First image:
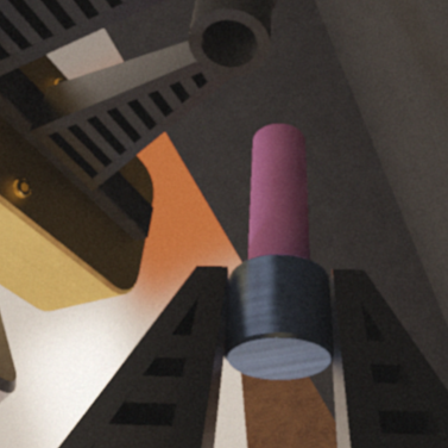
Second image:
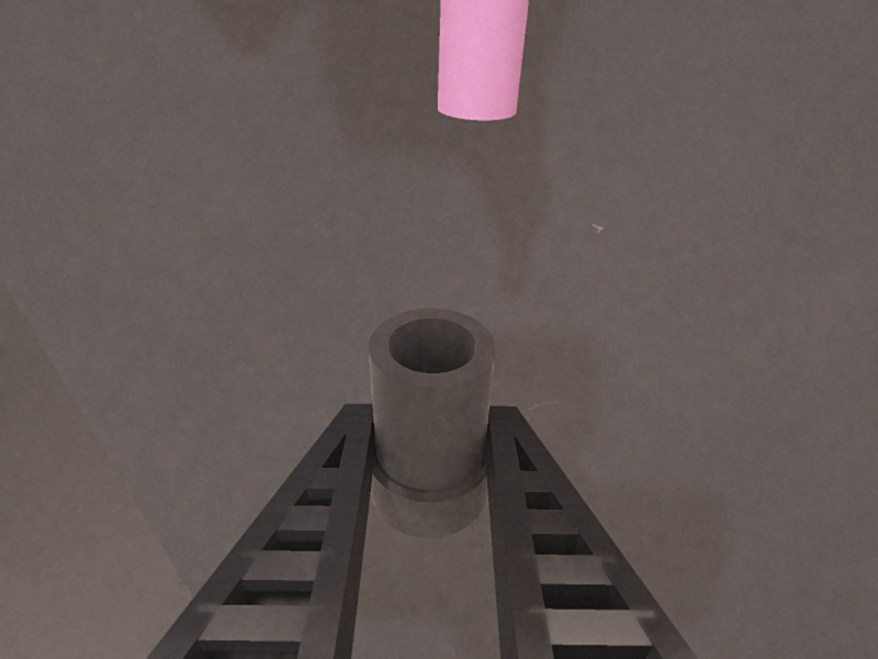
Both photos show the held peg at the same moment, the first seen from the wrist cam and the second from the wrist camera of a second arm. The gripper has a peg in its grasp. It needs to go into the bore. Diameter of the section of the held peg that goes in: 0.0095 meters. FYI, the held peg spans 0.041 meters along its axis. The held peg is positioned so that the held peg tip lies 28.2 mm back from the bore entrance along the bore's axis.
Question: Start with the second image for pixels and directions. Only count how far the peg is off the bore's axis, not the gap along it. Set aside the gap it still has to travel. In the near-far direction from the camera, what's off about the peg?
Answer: It's too far from the camera.
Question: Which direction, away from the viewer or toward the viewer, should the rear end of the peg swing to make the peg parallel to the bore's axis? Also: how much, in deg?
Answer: 1° toward
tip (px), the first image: [279, 142]
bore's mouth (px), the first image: [229, 44]
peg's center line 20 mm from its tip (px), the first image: [279, 234]
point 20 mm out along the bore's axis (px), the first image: [221, 108]
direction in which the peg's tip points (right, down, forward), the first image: [0.01, -0.76, 0.65]
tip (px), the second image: [476, 109]
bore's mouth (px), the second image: [432, 344]
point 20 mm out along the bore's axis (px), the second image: [435, 207]
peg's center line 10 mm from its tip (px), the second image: [483, 14]
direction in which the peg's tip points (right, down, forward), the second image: [-0.03, 0.81, 0.58]
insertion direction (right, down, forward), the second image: [-0.02, 0.80, 0.60]
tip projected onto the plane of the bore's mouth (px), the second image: [464, 303]
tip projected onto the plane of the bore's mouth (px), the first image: [282, 46]
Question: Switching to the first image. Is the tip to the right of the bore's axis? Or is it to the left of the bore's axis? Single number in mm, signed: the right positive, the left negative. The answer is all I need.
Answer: +11.2
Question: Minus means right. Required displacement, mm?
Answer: 11.2 mm
